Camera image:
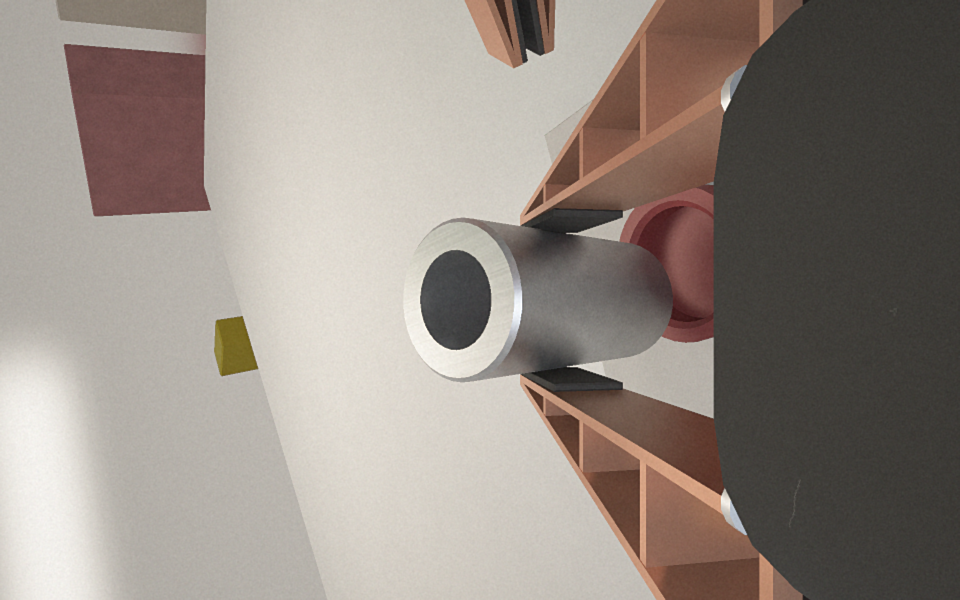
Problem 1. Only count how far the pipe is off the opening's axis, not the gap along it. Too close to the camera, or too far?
Too far.
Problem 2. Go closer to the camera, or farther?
Closer.
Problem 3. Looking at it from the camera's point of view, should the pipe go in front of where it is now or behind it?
front
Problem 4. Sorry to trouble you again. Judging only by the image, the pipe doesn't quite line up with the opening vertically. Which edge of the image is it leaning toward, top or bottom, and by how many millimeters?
Bottom, 8 mm
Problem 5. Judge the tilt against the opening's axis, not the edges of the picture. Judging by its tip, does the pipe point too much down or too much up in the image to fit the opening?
down
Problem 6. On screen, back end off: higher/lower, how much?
Higher, 6.1°
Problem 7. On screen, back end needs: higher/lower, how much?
Lower, 6.1°
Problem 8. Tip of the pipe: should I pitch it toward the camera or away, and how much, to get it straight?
Toward, 15.9°
